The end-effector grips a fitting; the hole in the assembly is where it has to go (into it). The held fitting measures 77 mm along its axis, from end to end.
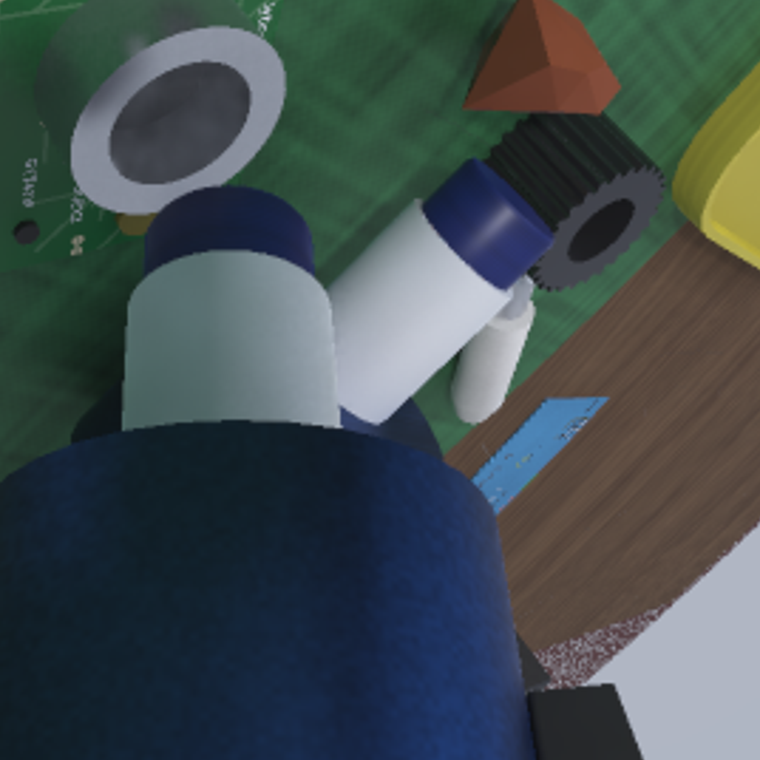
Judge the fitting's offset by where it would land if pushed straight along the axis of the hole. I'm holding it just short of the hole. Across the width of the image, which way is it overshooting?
To the left.
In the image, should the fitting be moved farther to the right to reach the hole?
Yes
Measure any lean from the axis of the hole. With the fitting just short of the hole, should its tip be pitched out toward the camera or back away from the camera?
Out toward the camera
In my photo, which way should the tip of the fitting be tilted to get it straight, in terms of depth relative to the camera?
Toward the camera
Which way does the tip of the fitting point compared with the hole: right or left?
Right
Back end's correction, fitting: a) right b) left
a
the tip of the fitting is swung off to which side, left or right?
right
